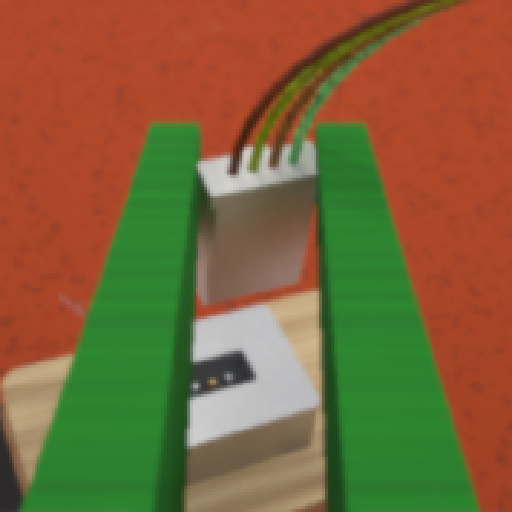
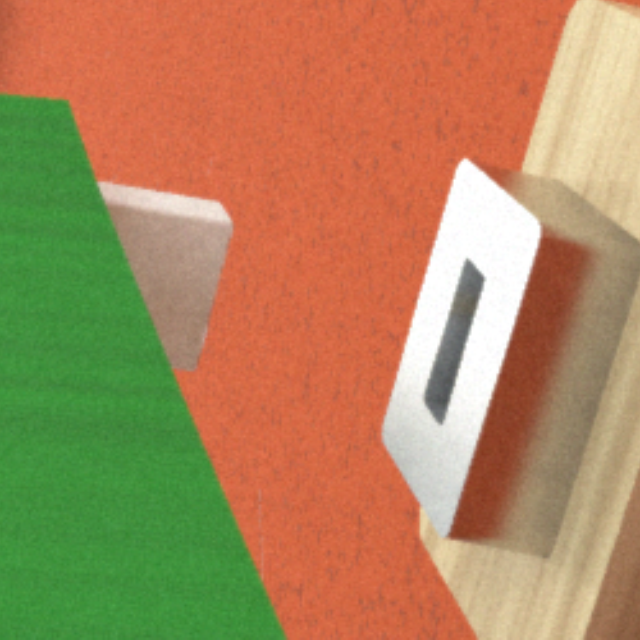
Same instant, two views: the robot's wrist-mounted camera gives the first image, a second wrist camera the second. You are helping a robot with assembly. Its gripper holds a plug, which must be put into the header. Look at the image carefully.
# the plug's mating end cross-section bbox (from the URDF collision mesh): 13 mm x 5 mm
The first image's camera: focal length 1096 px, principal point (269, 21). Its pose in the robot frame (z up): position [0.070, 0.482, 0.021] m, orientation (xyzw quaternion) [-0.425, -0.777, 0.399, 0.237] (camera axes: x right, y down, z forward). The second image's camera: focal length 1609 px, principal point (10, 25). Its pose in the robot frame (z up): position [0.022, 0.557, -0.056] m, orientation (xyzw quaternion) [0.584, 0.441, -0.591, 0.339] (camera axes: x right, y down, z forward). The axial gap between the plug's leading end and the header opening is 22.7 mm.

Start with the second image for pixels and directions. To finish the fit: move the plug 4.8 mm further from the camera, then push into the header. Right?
Not yet. Swing the plug's rear end 2° toward the top of the picture and 3° further from the camera, pivoting on its tip. Then make that move, and guide it straight in.

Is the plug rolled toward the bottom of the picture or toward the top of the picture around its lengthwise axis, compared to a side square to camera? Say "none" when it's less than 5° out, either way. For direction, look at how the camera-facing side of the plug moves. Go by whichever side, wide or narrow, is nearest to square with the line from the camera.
down

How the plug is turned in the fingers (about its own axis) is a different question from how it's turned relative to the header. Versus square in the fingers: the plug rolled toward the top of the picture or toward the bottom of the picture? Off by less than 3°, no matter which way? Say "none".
up

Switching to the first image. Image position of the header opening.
(205, 376)

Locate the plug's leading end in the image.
(245, 280)

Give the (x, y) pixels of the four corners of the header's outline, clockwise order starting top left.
(151, 374), (242, 348), (258, 379), (165, 406)

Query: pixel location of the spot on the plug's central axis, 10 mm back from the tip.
(253, 224)

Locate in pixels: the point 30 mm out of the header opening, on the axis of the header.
(224, 216)

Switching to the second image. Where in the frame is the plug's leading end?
(209, 287)

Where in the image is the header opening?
(453, 340)

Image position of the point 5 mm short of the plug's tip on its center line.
(149, 277)

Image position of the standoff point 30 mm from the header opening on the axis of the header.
(110, 270)

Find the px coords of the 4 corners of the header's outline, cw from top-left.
(465, 253), (487, 277), (442, 429), (421, 400)

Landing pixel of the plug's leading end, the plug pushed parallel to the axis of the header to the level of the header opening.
(476, 341)

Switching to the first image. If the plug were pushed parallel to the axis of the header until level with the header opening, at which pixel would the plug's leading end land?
(228, 398)
